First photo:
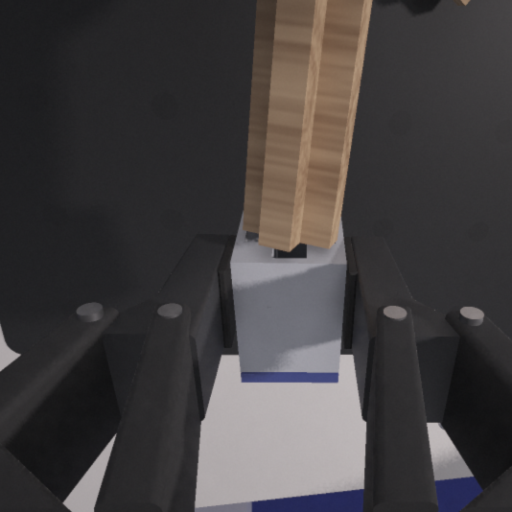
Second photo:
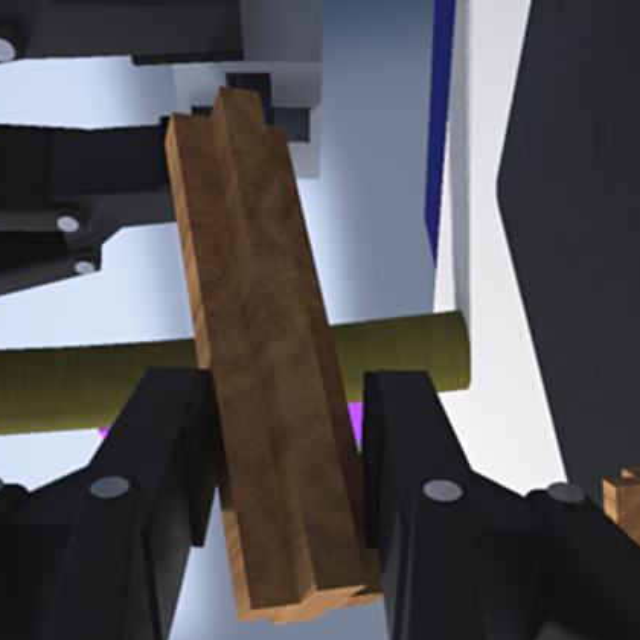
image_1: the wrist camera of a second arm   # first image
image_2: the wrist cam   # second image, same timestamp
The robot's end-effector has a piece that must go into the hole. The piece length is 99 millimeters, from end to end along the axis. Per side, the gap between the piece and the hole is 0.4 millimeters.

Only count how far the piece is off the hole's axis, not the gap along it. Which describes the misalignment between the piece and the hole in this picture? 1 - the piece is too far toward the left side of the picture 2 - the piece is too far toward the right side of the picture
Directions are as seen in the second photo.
1
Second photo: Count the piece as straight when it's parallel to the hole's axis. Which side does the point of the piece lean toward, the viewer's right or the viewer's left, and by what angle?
The viewer's left, 12°
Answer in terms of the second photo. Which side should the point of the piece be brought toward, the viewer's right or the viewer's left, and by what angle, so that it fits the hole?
The viewer's right, 12°
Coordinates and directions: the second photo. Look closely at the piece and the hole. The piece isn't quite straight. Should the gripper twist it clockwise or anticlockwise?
anticlockwise
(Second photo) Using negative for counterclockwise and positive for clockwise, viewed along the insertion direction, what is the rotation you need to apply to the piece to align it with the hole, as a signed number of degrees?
-19°
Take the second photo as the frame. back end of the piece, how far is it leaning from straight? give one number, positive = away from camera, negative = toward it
+4°
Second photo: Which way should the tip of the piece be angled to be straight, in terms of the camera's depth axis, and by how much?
Away from the camera, 4°
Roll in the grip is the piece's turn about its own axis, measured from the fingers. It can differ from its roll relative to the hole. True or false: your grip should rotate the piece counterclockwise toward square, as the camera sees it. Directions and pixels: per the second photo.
True
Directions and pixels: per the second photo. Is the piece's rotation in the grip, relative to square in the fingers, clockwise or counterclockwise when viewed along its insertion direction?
Clockwise
